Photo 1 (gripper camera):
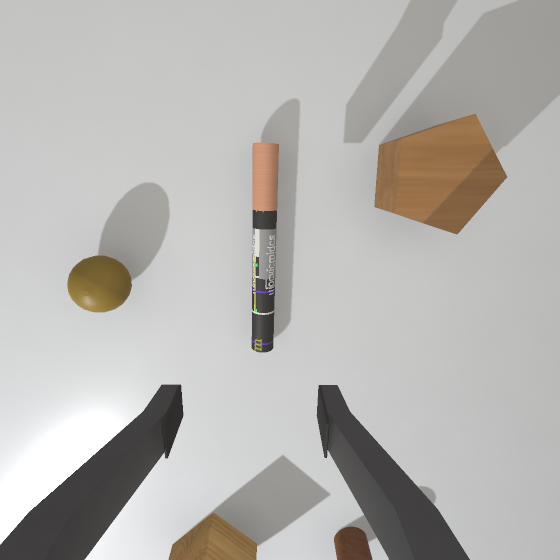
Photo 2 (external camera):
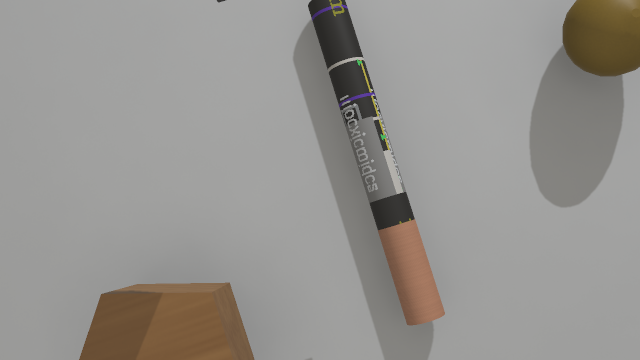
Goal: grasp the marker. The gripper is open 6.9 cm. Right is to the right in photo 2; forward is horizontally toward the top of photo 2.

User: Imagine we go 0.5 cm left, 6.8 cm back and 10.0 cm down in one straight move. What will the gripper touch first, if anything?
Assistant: The table
